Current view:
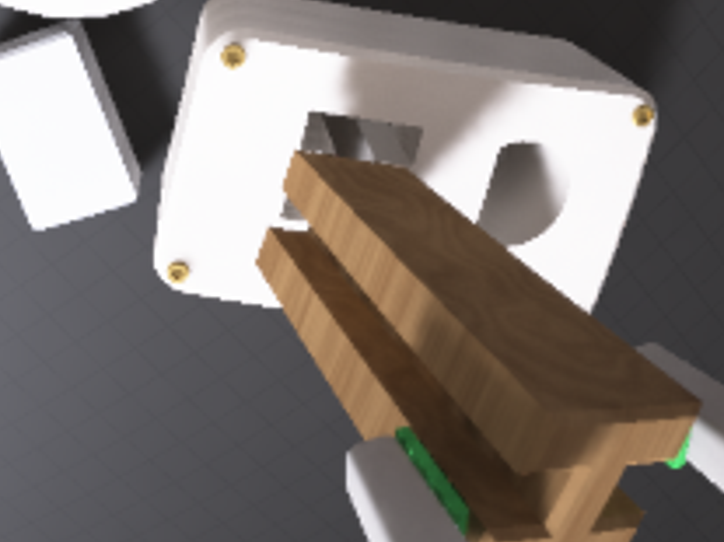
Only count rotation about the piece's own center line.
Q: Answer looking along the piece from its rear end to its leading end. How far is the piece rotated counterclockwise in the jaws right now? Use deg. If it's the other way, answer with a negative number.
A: -22
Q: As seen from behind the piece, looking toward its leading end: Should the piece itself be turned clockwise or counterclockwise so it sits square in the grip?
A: counterclockwise
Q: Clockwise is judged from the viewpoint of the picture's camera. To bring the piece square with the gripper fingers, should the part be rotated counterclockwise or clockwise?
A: counterclockwise
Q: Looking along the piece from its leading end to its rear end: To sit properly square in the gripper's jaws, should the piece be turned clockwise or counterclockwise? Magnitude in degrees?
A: clockwise, 22°
